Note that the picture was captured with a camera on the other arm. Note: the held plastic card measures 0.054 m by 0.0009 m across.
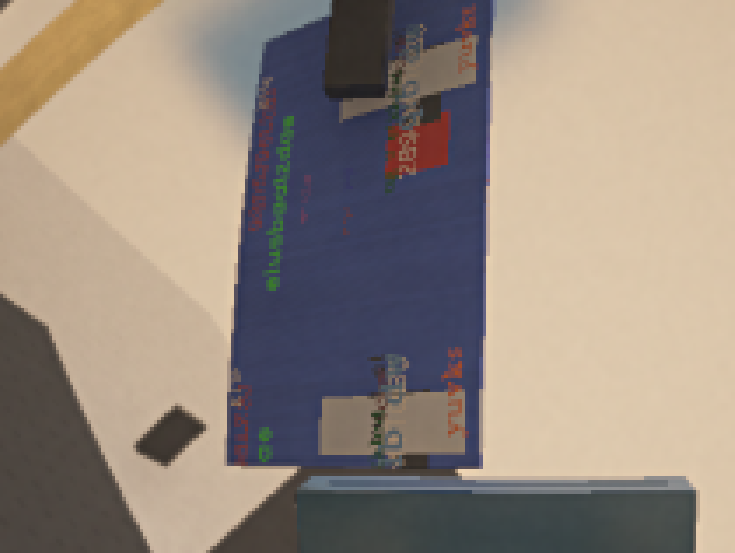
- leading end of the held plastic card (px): [337, 467]
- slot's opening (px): [496, 483]
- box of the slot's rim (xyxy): [334, 481, 660, 484]
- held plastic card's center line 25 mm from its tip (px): [342, 314]
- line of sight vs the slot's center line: 77 degrees
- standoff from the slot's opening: 2.7 mm
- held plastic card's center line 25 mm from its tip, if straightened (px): [332, 311]
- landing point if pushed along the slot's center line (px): [338, 484]
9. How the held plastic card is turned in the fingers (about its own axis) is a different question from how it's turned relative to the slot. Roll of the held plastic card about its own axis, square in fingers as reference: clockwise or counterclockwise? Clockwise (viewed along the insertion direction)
clockwise
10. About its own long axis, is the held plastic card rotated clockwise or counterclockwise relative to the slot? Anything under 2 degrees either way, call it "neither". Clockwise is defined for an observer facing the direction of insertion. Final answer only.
clockwise
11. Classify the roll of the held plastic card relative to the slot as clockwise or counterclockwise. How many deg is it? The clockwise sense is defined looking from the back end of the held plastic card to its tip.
27 degrees clockwise
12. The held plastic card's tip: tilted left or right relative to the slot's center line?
left
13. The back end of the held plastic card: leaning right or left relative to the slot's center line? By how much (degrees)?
3 degrees right
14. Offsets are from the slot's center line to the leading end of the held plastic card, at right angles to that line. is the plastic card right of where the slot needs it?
no
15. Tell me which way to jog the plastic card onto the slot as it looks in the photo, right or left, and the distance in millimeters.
Right, 25.4 millimeters
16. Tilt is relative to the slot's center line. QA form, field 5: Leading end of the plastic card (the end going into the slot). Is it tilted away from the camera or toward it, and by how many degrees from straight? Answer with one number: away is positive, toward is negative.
-13°
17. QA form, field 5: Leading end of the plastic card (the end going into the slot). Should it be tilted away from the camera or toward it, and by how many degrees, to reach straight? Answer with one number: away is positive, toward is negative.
13°
